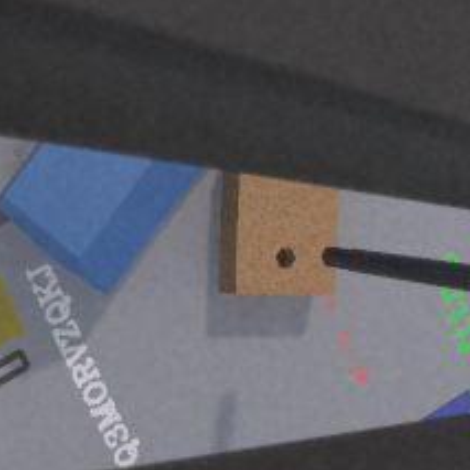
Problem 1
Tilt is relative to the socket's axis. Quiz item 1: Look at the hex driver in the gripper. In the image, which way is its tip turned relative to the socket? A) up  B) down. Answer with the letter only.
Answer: A
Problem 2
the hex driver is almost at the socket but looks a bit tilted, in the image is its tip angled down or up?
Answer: its tip is angled up.
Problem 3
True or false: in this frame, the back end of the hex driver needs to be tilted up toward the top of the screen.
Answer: True
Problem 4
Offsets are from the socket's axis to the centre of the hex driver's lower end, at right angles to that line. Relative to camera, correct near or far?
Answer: Far
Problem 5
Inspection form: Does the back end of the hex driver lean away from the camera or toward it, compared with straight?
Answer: The back end leans 3° away from the camera.
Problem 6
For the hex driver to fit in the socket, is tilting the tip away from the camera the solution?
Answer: Yes
